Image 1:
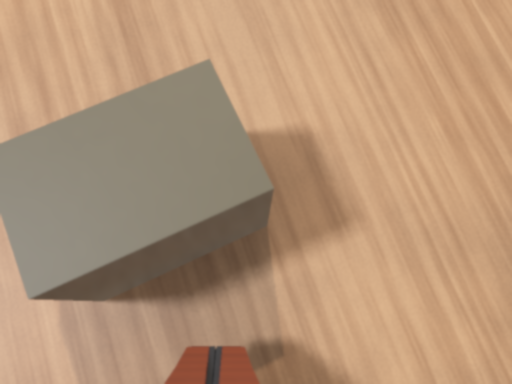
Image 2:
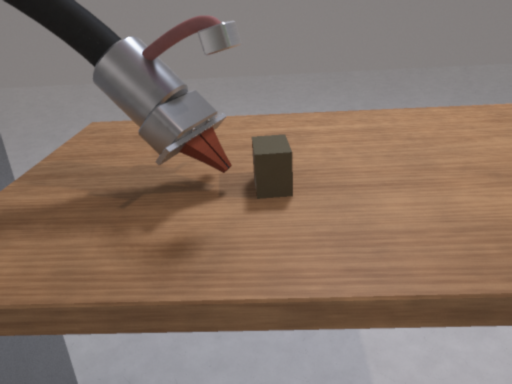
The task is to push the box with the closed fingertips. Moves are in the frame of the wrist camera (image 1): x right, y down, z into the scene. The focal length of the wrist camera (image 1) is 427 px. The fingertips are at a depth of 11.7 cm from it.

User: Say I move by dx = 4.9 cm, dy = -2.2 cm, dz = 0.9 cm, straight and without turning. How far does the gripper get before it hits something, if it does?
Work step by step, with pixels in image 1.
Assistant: Path of the gripper's tip: (216, 350) to (385, 265)
Height above the table: 2.4 cm to 2.1 cm
Nothing is in the way.
Answer: All the way
